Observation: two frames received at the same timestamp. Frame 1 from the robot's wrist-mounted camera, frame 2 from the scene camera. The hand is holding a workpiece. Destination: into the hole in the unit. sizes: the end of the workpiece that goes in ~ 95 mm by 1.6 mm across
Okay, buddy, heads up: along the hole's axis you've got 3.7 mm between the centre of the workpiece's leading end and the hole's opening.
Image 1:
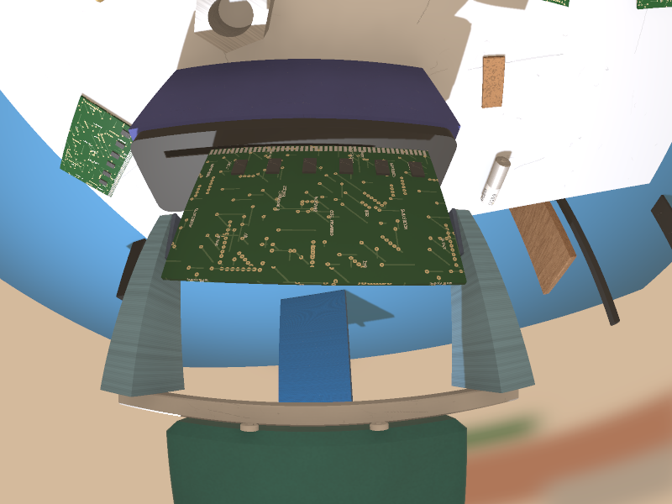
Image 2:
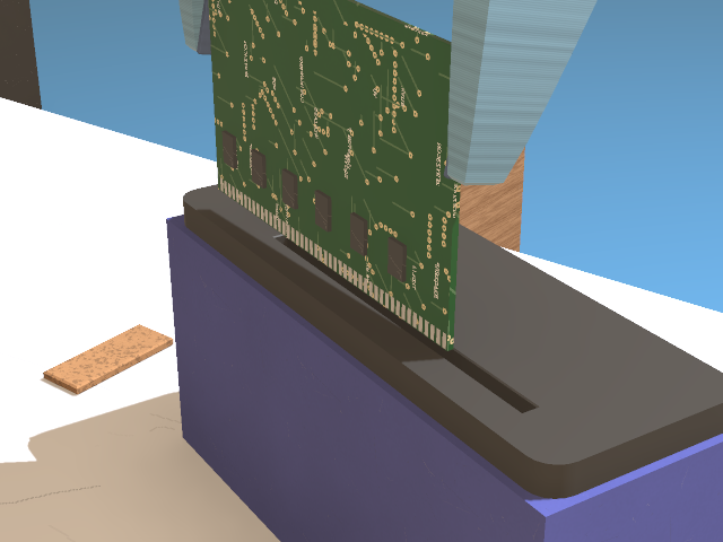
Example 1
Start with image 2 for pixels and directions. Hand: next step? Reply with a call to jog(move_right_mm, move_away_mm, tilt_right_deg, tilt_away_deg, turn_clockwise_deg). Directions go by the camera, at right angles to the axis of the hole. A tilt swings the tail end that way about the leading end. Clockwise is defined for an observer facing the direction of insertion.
jog(14.9, -18.2, 0, 3, 2)
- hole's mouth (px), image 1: [264, 147]
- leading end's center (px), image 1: [317, 146]
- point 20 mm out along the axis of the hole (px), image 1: [258, 178]
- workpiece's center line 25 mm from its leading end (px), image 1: [314, 187]
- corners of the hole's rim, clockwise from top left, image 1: [165, 151], [374, 145], [372, 152], [167, 157]
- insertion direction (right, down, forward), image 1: [-0.04, -0.84, 0.54]
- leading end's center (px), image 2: [322, 260]
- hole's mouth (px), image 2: [389, 311]
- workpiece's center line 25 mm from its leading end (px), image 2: [321, 161]
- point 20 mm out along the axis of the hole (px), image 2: [389, 227]
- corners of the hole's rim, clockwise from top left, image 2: [275, 237], [288, 234], [535, 405], [520, 411]
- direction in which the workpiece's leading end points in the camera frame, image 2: [0.00, 0.88, 0.48]
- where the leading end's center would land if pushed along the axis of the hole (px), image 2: [322, 275]
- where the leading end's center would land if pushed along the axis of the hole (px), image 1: [317, 141]
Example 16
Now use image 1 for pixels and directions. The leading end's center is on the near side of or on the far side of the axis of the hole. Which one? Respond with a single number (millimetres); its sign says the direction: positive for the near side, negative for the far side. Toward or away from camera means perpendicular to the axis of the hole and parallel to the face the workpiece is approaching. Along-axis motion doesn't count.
+5.8
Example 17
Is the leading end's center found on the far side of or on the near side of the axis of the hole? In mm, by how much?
near side, 5.8 mm
